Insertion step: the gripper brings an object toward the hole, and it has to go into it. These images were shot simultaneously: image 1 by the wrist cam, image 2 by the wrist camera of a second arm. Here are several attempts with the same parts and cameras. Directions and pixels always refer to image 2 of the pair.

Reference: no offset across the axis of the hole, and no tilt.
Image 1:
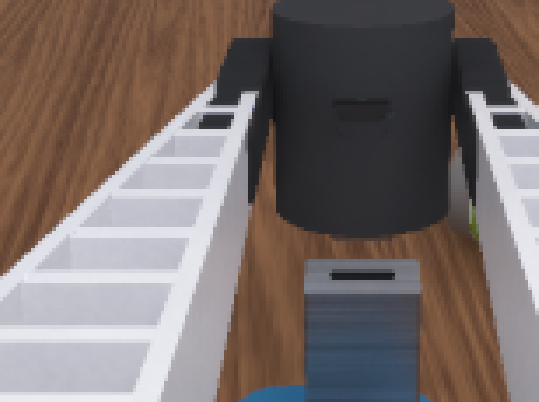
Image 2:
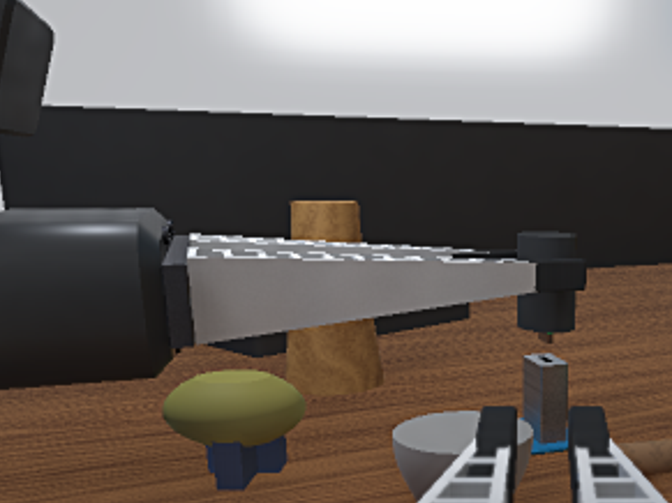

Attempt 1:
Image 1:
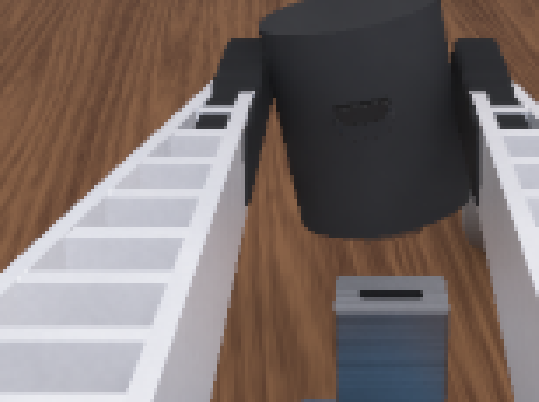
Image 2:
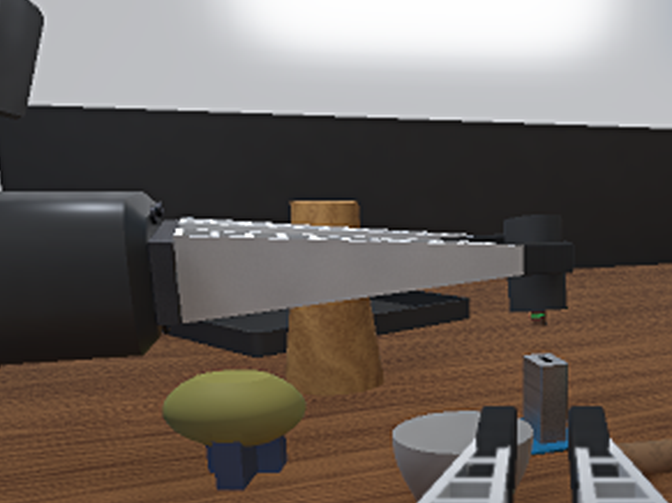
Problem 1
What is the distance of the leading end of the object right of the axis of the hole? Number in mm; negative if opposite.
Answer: -2.3

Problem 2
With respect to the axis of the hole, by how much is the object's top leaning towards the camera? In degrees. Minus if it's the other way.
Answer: -9

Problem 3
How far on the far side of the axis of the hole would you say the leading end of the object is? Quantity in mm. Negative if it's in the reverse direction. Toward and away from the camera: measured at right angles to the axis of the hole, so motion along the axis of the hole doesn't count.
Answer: -0.9
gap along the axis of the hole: 12.1 mm

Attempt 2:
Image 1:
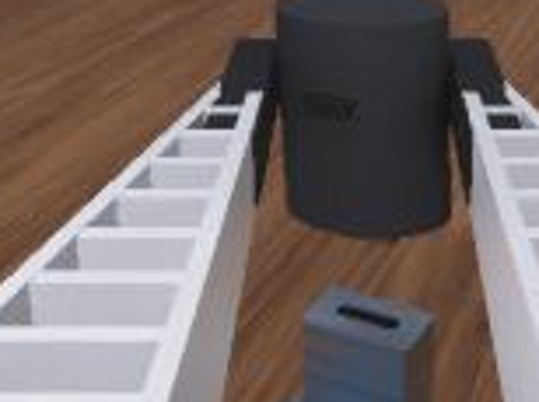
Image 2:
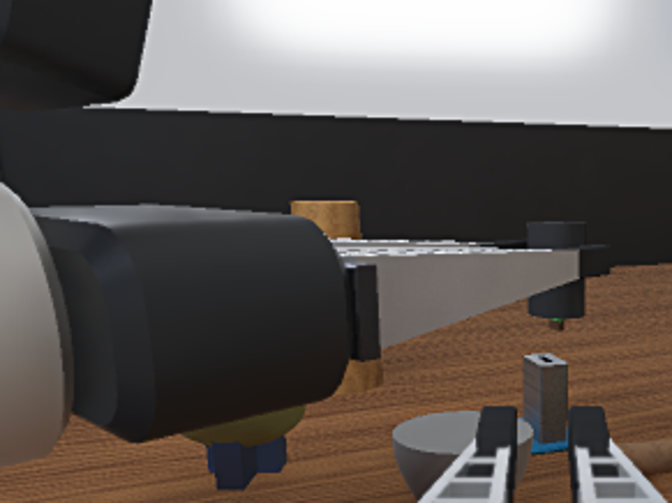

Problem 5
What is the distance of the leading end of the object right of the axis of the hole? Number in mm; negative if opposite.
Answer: 3.8

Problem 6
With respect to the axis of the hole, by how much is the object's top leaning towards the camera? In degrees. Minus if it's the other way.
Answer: -2

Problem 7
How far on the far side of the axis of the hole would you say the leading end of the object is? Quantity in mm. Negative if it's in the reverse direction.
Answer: 4.3
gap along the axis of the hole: 10.3 mm

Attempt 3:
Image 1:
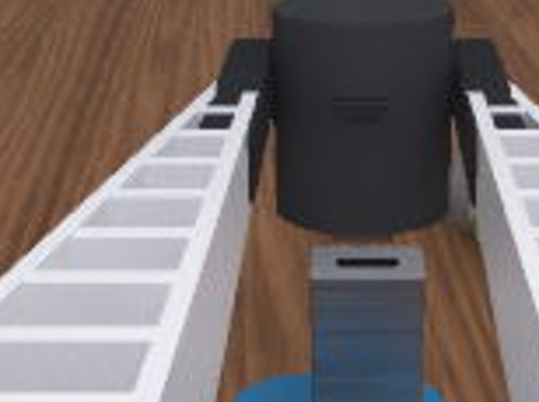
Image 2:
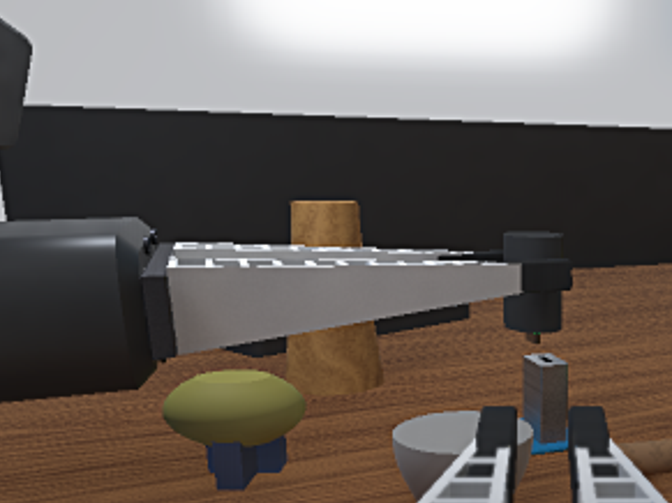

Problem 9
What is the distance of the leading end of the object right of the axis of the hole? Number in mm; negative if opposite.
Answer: -4.7

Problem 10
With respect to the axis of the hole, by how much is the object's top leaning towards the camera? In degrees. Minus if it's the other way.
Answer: 0

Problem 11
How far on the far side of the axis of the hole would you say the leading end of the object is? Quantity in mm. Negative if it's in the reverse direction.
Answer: -1.0
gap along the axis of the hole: 6.7 mm
